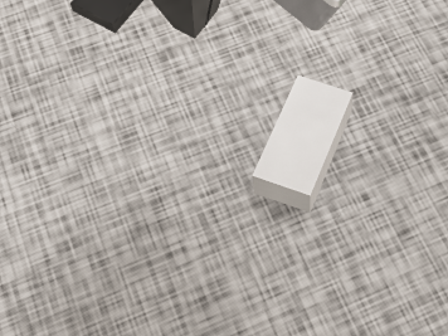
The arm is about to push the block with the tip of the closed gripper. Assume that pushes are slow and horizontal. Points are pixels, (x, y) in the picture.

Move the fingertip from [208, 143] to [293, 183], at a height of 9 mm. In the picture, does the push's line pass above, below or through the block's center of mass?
Below it

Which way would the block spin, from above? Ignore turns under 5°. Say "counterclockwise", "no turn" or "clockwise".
counterclockwise
